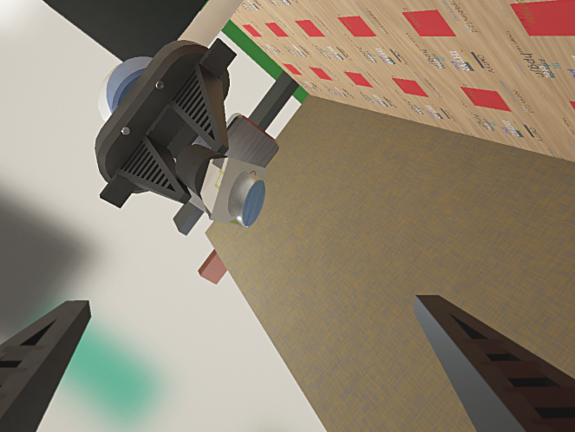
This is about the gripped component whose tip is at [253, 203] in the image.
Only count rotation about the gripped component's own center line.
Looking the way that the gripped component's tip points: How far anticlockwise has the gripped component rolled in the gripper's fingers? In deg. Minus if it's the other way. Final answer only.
-19

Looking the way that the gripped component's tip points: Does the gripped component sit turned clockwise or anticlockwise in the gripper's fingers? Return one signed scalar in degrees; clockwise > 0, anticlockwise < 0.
19

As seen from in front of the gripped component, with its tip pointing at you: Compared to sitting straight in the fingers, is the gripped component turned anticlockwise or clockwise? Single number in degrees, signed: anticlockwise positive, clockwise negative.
19

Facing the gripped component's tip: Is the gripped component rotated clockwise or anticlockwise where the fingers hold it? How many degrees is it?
Anticlockwise, 19 degrees
